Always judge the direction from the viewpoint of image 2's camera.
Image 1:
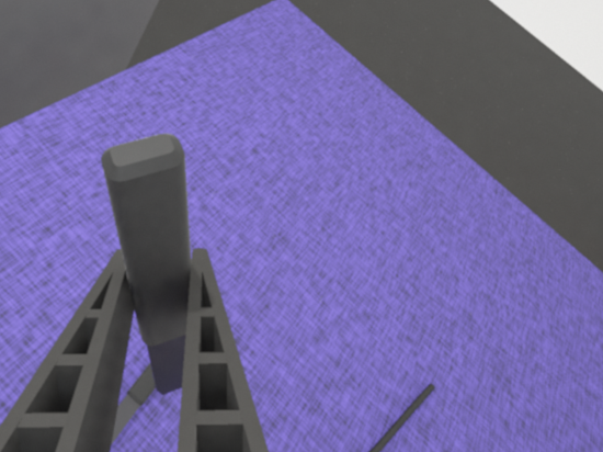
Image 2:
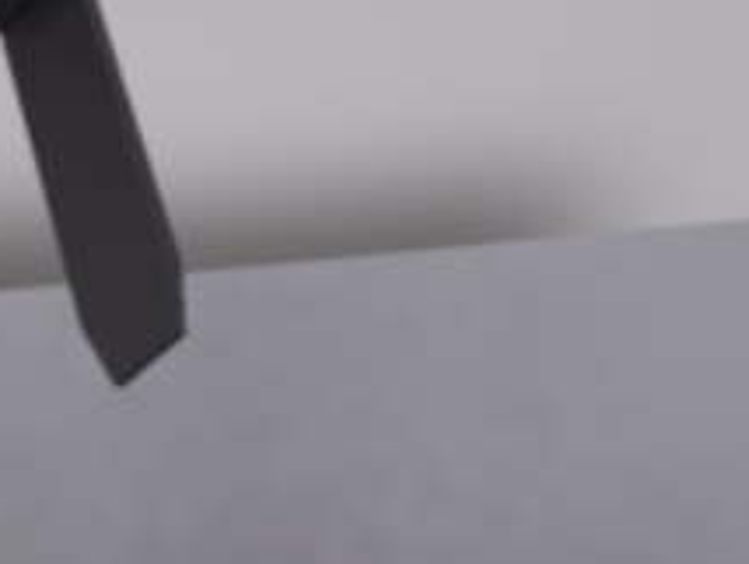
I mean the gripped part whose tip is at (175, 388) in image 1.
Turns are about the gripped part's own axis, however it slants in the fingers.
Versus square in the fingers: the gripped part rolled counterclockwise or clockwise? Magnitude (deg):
19.9 degrees clockwise
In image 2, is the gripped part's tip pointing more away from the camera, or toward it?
toward
